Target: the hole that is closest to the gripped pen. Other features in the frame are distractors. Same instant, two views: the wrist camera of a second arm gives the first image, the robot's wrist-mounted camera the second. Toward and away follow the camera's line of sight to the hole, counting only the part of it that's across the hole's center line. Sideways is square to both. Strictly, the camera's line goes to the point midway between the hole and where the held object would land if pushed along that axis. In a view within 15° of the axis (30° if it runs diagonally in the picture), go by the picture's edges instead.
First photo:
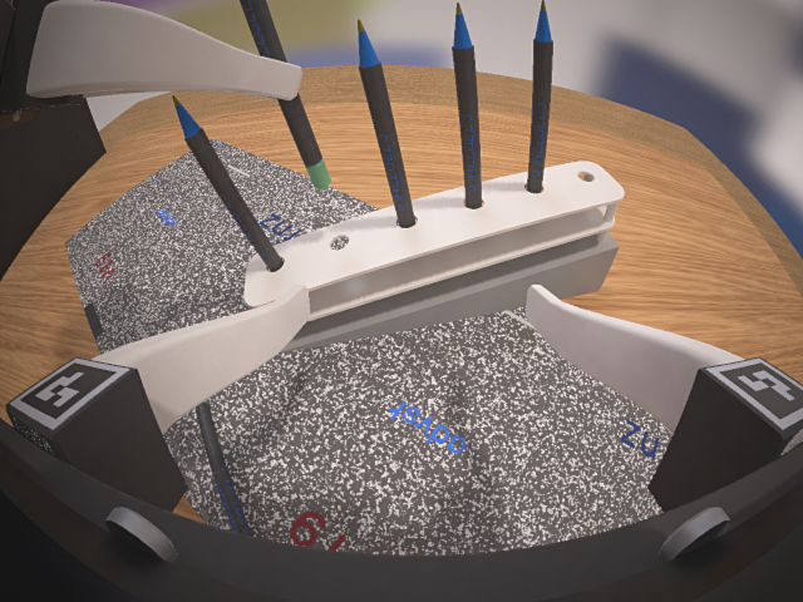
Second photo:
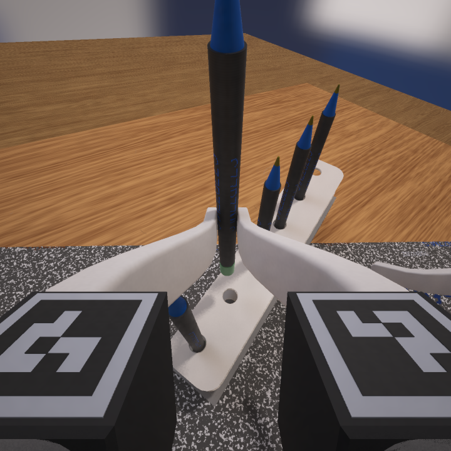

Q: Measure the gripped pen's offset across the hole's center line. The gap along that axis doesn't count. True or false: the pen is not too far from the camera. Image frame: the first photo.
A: False
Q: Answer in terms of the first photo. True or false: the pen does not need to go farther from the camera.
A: True
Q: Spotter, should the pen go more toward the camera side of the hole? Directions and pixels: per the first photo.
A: Yes
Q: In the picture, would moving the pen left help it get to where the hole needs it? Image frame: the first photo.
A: Yes
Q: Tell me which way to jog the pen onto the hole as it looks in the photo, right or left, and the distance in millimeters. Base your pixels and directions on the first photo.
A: Left, 4 millimeters
